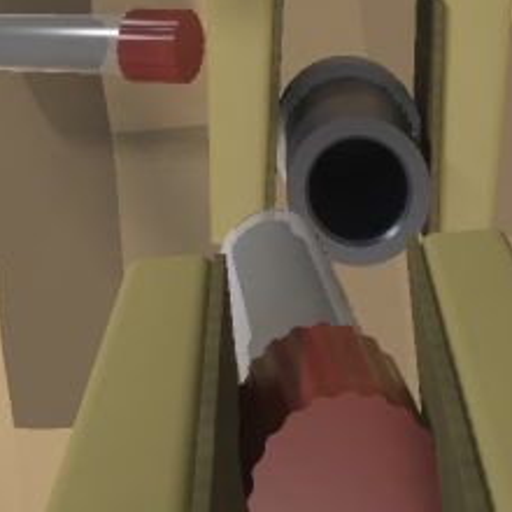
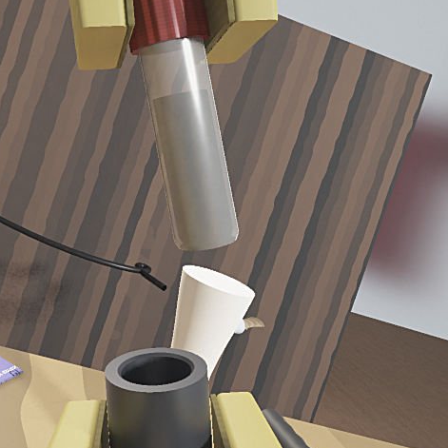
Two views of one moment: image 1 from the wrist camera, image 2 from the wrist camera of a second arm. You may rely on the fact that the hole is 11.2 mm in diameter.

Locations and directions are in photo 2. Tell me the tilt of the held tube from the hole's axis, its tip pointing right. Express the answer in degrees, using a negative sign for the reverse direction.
6.8
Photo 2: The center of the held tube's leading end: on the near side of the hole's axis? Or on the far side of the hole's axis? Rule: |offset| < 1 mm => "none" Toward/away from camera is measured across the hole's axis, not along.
far side
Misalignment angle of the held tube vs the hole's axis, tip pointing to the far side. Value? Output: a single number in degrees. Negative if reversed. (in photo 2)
1.2
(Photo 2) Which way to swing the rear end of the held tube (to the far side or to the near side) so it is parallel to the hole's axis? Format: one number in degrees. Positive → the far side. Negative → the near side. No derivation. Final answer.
1.2
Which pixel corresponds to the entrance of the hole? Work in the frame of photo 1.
(358, 190)
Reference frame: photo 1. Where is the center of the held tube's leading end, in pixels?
(271, 261)
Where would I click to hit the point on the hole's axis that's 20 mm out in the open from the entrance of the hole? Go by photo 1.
(371, 255)
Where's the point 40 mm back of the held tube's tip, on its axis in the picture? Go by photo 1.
(341, 473)
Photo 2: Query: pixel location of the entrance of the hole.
(155, 367)
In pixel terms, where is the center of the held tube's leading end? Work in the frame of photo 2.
(207, 242)
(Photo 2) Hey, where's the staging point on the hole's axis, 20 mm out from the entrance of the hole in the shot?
(147, 241)
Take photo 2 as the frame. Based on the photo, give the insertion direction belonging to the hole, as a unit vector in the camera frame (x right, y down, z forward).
[0.07, 1.00, 0.00]
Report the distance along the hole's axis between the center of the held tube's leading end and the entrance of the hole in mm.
18.9 mm
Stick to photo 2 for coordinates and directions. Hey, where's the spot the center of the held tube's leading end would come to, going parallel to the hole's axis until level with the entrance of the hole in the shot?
(215, 360)
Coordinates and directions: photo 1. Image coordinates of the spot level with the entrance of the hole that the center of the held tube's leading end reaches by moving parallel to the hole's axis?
(272, 199)
